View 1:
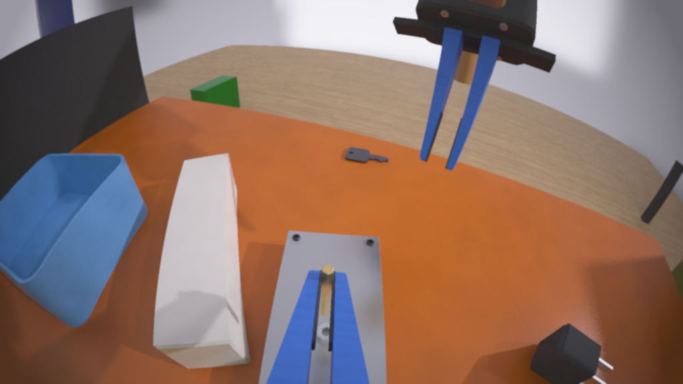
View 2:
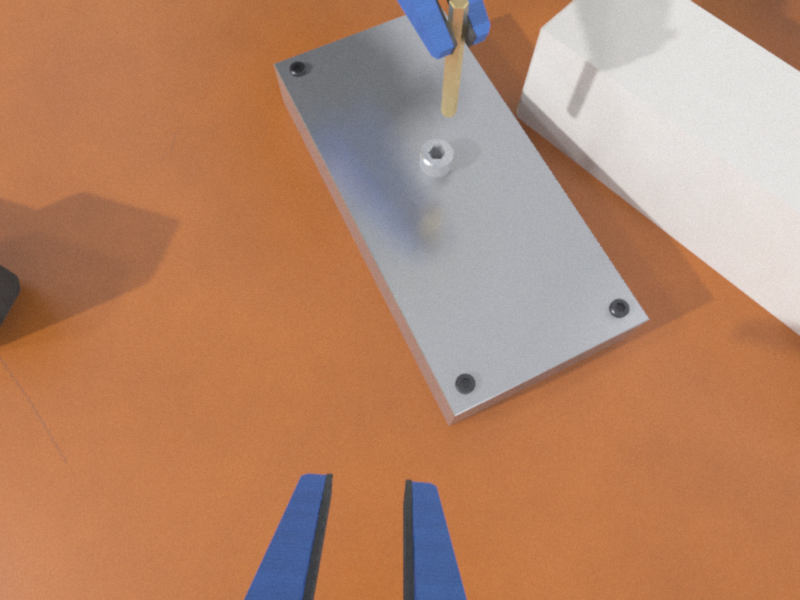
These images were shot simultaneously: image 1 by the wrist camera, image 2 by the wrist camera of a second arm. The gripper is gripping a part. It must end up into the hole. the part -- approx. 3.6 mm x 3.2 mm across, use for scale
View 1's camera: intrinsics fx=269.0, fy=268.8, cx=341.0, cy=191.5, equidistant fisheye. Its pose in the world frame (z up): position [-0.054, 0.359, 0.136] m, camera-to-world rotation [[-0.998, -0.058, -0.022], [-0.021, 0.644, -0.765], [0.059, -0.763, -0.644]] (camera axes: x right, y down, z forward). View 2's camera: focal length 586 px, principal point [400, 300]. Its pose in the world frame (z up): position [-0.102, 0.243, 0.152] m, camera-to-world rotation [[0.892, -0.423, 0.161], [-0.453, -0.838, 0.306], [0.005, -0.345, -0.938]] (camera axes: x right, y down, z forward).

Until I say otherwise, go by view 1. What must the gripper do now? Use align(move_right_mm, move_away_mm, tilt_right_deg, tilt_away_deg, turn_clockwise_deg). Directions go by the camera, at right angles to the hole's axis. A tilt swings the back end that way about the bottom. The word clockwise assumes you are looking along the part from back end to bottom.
align(0.9, -1.6, -1, 0, 0)
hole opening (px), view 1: [326, 331]
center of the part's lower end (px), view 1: [324, 312]
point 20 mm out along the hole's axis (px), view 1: [326, 313]
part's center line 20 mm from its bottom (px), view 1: [326, 288]
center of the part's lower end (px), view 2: [448, 112]
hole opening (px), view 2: [437, 151]
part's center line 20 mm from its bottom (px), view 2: [454, 48]
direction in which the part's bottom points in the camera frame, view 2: [0.02, 0.34, 0.94]
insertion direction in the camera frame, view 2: [-0.01, 0.35, 0.94]
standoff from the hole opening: 17.2 mm
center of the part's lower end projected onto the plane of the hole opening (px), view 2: [443, 154]
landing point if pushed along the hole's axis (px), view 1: [324, 327]
